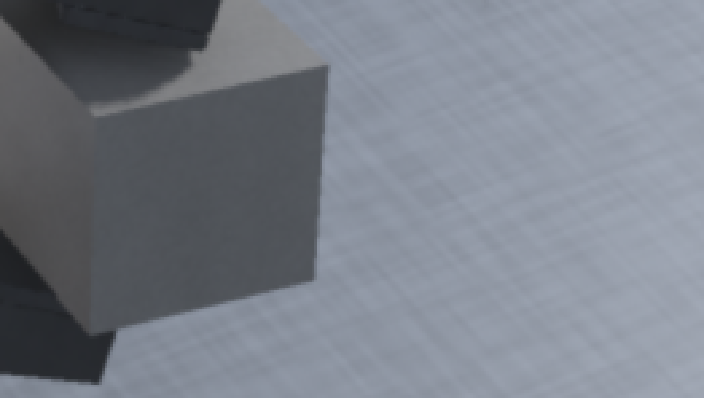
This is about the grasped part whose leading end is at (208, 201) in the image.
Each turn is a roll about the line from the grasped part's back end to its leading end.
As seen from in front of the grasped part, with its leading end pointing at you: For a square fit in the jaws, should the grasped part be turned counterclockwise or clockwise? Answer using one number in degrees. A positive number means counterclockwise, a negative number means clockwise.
-16.0

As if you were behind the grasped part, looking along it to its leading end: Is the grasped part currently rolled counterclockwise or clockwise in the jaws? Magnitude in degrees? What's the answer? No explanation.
clockwise, 16.0°

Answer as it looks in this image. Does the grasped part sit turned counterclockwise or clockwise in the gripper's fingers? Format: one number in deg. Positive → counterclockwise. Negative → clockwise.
+16.0

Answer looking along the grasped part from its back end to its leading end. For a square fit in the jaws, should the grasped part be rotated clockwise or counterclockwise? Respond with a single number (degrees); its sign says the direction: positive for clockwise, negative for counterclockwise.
-16.0
